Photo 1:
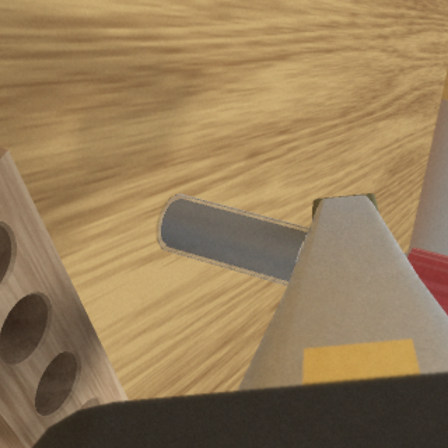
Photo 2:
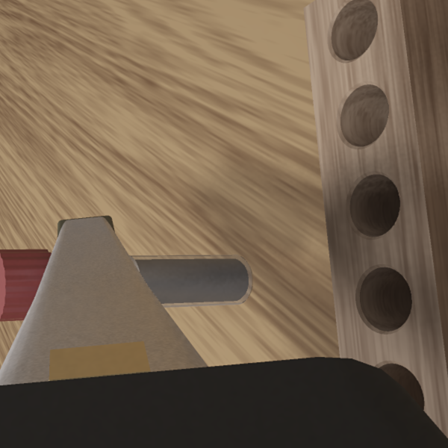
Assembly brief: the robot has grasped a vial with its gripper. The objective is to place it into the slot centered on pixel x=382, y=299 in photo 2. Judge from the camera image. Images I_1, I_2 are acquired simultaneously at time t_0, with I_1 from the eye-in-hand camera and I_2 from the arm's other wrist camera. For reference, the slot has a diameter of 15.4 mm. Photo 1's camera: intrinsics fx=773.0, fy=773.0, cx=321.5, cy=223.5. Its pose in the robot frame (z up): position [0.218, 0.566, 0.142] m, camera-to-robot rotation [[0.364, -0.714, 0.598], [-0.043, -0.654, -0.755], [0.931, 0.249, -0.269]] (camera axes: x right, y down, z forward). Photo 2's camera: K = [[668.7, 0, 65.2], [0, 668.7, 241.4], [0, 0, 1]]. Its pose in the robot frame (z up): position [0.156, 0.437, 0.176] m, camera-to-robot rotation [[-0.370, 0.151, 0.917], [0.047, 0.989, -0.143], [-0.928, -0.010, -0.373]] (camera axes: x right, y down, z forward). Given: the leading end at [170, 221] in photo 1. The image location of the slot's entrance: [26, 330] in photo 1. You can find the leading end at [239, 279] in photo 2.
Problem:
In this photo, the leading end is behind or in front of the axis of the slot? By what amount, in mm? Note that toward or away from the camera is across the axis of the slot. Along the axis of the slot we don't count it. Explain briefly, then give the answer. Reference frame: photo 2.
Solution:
Photo 2: leading end at [239, 279], slot at [382, 299]
Photo 1: leading end at [170, 221], slot at [26, 330]
Let g be the gap along the axis, d the offset away from photo 2's camera, and s the offset downward in photo 2
s ≈ -5.9 mm
In photo 2 it looks 38.0 mm out along the axis: 0.68 g + 0.73 d + 0.02 s = 38.0
In photo 1 it looks -36.3 mm across the axis (down is positive): -0.89 d - 0.47 s = -36.3
Solving: g = 8.9 mm, d = 43.9 mm
Answer: behind, 43.9 mm
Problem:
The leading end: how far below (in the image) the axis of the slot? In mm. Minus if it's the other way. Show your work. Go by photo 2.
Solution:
Leading end at [239, 279], slot at [382, 299]
Gap along the axis ≈ 8.6 mm
Pushed straight in, it lands at [262, 279]
Its miss has a component of 22.0 px toward the top of the picture
Scale that way ≈ 3.71 px/mm
Offset = 22.0 / 3.71 = 5.9 mm
Answer: -5.9
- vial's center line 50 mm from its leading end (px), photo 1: [358, 273]
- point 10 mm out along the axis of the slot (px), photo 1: [66, 344]
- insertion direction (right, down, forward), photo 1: [-0.93, -0.25, 0.27]
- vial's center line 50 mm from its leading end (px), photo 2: [84, 283]
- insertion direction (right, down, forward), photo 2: [0.93, 0.01, 0.37]
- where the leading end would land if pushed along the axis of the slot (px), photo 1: [140, 213]
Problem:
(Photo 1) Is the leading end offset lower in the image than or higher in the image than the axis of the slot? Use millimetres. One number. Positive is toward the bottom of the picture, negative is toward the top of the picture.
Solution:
-33.1
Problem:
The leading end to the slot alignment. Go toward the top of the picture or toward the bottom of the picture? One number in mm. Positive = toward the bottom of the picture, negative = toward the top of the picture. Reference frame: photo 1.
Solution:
+33.1
